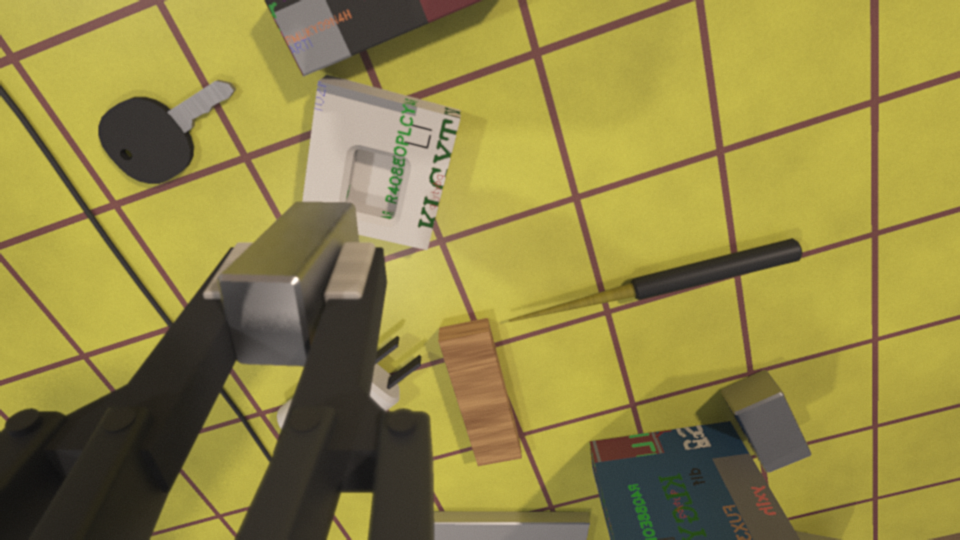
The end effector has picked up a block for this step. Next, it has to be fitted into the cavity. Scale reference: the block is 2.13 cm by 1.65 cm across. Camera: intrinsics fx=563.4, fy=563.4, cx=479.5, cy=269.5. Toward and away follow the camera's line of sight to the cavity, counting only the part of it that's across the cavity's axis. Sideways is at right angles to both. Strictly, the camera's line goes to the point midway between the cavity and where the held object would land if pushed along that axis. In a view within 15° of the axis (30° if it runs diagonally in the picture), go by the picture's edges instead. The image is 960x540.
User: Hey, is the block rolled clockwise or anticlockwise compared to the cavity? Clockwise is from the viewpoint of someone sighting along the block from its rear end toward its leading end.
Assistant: Anticlockwise
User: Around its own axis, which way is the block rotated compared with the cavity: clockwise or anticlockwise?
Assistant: Anticlockwise
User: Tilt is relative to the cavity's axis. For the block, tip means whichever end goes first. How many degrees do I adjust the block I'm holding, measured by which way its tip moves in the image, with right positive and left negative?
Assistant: -5°
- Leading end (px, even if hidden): (329, 238)
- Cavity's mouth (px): (374, 187)
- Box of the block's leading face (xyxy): [297, 203, 360, 271]
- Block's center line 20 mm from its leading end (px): (304, 272)
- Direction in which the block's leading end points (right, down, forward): [0.06, -0.45, 0.89]
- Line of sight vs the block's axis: 30°
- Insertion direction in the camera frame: [-0.03, -0.47, 0.88]
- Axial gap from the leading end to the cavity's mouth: 42.7 mm
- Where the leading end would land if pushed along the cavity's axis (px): (356, 183)
